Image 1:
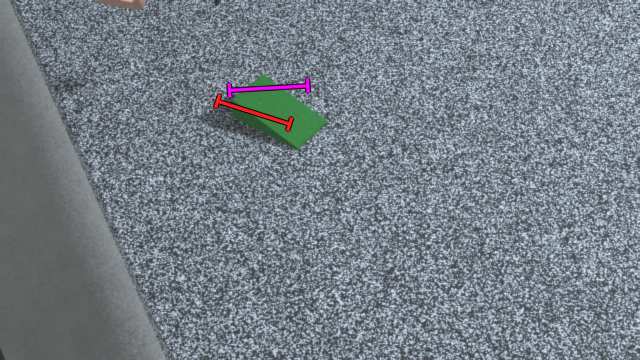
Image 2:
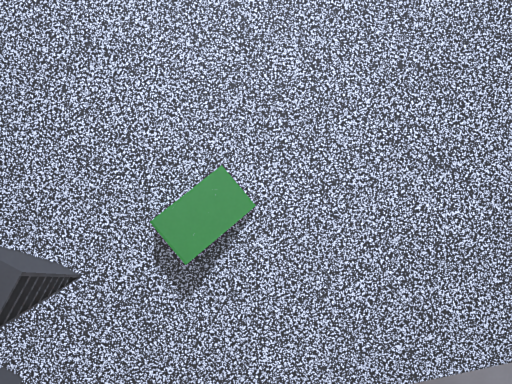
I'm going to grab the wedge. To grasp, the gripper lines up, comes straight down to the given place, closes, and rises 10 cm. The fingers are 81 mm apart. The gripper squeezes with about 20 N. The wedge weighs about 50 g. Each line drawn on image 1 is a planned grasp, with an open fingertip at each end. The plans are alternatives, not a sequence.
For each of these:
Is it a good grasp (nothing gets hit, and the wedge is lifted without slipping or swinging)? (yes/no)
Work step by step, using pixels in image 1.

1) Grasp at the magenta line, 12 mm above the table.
Open fingertips: (229, 90) and (307, 85)
Way in: clear.
The fingers overlap it by 12 mm from their tips.
They meet a corner or a slope.
That's too steep for friction to hold.
Answer: no

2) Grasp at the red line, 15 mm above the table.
Open fingertips: (217, 101) and (289, 124)
Way in: clear.
The fingers overlap it by 9 mm from their tips.
They meet a corner or a slope.
That's too steep for friction to hold.
Answer: no
